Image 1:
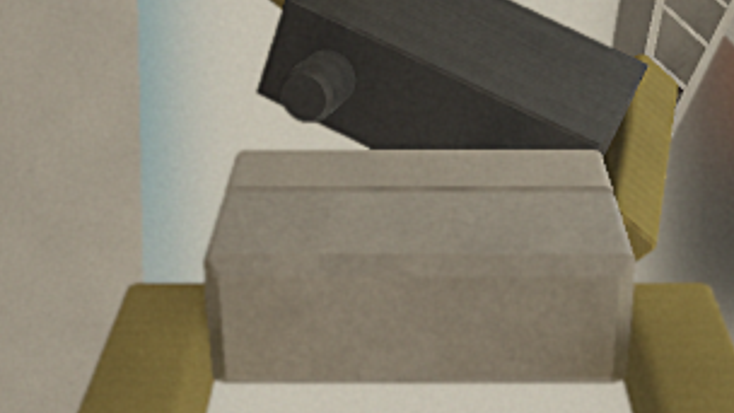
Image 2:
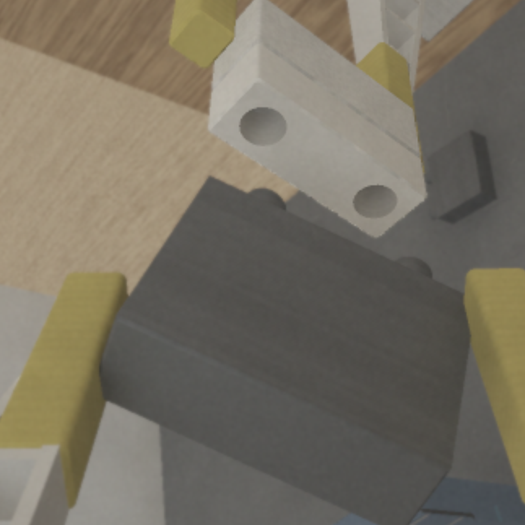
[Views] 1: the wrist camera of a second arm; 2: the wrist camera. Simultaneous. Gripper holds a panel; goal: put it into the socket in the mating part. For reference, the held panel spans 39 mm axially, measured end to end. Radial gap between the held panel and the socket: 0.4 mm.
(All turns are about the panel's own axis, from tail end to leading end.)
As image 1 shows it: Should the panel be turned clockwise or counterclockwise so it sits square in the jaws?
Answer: Clockwise
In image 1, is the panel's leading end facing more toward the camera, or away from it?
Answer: Toward
